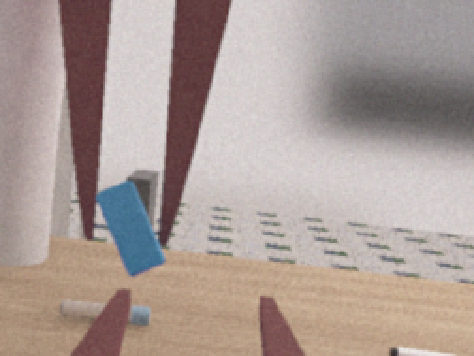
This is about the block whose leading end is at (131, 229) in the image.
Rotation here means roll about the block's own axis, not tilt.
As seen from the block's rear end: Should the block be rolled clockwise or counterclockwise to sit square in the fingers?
Counterclockwise
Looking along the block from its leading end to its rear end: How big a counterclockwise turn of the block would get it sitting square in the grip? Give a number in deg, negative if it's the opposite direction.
-27
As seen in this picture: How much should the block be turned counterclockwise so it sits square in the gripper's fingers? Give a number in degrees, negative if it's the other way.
-27
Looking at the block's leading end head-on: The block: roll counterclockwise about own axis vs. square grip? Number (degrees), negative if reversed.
27
